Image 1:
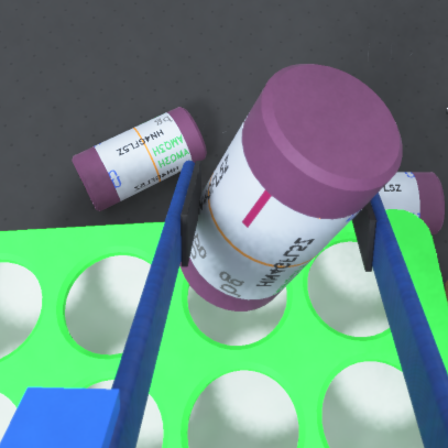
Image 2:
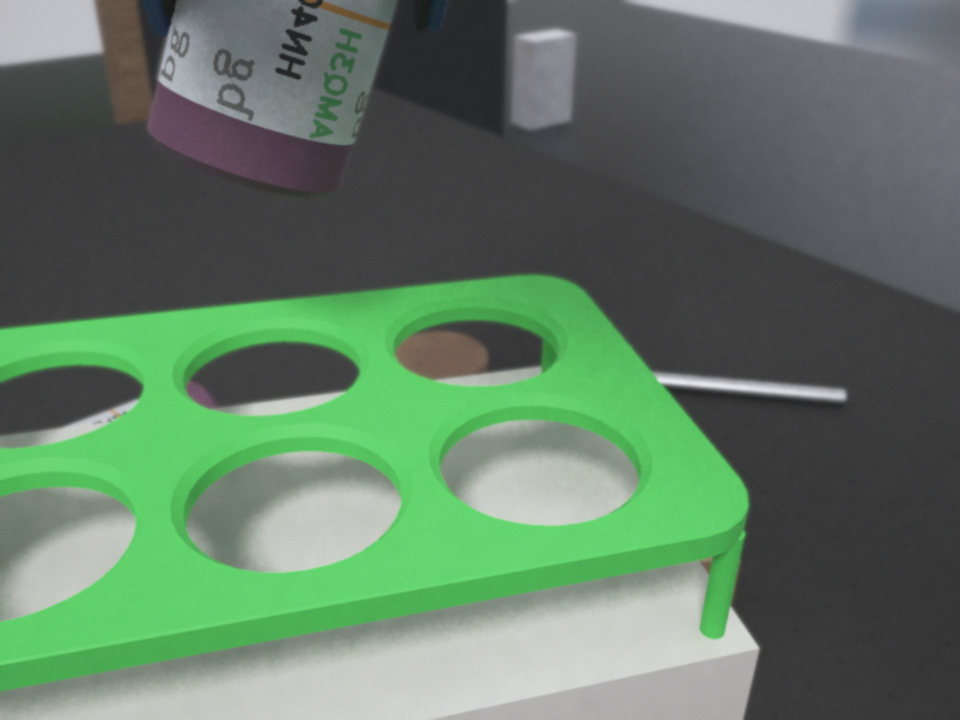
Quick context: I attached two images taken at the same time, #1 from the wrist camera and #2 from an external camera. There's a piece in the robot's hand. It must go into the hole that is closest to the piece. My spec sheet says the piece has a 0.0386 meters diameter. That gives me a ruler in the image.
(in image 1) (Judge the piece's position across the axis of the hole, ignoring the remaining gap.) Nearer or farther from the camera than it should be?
nearer
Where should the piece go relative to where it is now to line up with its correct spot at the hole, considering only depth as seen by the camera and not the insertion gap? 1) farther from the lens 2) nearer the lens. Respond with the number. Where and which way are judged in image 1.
1
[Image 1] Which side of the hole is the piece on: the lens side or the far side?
the lens side
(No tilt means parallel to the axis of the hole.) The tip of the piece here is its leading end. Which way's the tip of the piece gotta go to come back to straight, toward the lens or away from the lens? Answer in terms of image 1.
Away
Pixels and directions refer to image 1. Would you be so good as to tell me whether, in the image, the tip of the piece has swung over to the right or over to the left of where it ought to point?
It has swung 21.0° over to the left.
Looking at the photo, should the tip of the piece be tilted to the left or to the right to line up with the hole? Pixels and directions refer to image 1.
To the right.
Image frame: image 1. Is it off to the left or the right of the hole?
left
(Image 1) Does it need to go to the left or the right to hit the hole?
right
